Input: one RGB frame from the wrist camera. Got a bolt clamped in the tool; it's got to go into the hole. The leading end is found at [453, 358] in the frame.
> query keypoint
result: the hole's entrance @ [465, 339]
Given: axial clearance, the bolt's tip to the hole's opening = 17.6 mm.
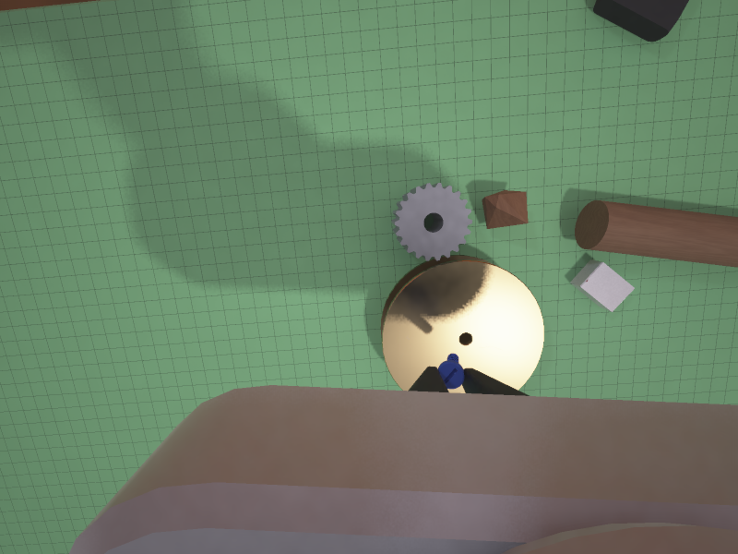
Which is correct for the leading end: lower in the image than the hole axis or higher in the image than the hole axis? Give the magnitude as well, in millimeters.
Lower, 1.8 mm

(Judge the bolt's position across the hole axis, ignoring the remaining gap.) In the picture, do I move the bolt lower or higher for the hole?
Move it higher in the picture.

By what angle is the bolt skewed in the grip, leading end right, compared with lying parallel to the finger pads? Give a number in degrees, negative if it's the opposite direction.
+16.3

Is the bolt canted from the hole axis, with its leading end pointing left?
No

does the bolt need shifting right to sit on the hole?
yes

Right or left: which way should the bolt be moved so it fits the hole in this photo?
right

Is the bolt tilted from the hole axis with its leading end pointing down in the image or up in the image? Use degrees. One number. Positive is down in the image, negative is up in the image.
+12.2
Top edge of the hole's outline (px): [466, 333]
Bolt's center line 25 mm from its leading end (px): [450, 374]
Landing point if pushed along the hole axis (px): [444, 342]
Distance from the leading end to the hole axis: 10.4 mm
